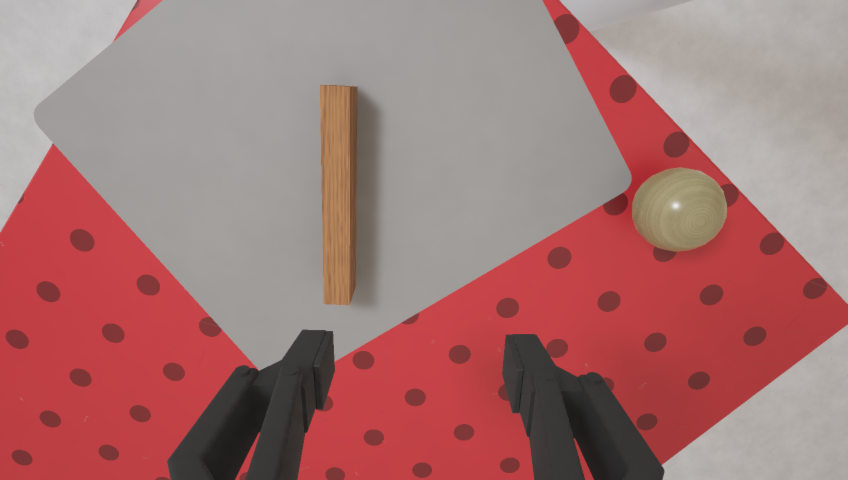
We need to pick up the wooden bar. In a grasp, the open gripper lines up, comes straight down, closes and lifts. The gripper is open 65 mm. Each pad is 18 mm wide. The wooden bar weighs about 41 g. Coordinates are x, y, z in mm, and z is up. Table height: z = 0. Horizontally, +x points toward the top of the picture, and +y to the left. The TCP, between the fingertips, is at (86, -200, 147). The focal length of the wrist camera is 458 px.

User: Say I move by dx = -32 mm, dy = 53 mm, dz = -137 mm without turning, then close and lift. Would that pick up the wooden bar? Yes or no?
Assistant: Yes

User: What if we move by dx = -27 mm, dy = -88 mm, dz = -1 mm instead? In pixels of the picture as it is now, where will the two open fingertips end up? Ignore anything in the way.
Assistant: (555, 407) and (715, 410)

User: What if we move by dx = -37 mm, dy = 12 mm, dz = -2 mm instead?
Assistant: (310, 426) and (467, 429)
